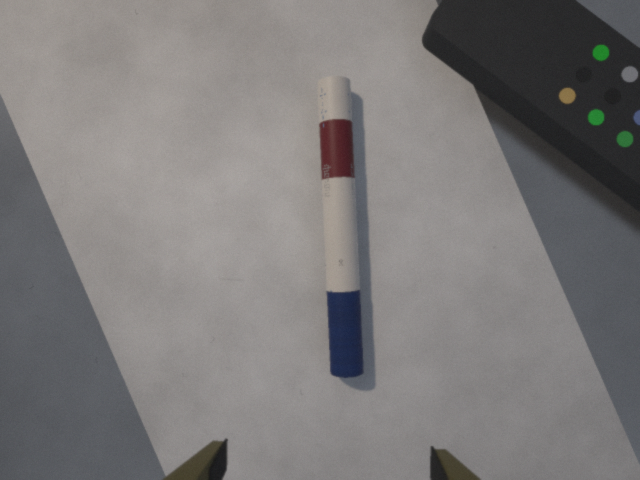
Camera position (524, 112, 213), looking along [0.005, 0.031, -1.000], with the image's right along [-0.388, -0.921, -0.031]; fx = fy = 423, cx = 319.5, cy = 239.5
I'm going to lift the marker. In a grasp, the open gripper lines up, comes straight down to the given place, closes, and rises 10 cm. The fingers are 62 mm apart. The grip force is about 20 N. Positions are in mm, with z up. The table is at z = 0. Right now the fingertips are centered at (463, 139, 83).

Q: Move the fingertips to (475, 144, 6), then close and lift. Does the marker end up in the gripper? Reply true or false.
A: true

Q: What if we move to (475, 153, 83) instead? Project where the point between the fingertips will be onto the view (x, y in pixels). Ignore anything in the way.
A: (271, 435)

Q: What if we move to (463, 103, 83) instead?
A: (439, 412)

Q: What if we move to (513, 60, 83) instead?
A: (507, 205)

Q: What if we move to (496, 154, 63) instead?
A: (254, 357)

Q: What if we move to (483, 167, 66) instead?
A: (231, 406)

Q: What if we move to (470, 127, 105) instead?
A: (360, 456)
